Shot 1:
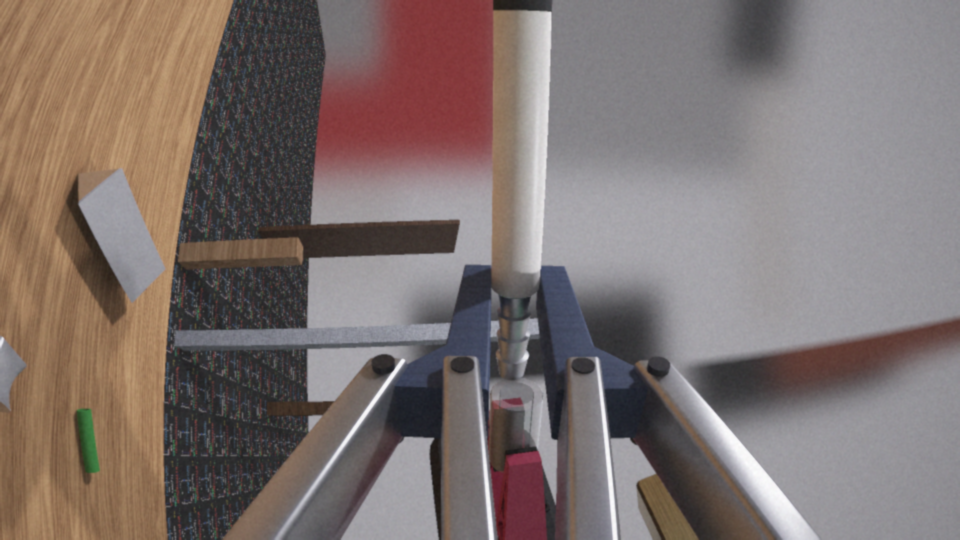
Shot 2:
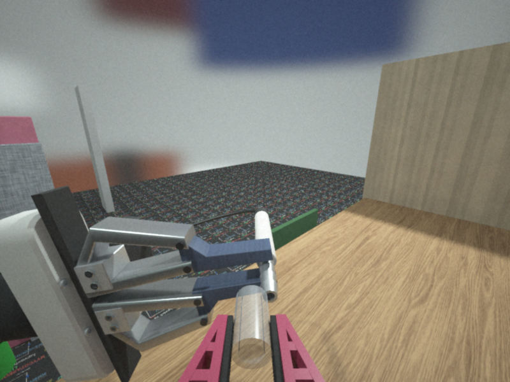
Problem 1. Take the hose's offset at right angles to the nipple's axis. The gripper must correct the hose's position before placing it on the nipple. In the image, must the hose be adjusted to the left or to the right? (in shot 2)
To the right
